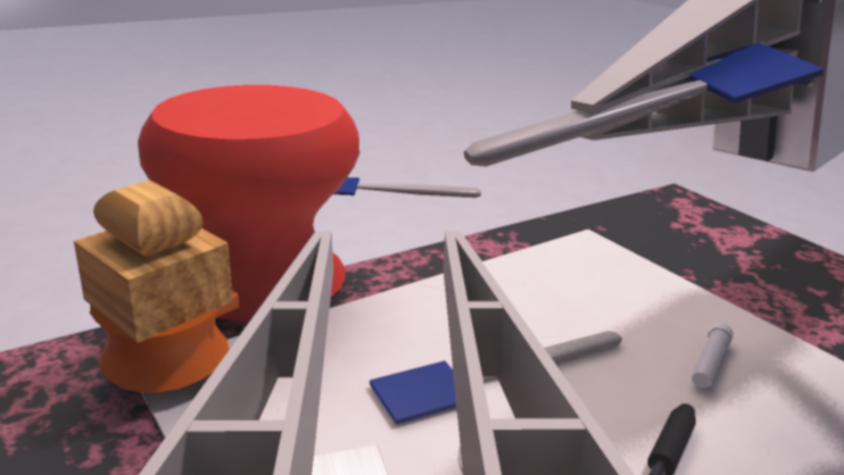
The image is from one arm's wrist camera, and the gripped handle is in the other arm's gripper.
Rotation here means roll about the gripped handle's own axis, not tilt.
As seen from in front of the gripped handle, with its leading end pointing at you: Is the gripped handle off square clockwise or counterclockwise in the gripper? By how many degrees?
8° clockwise
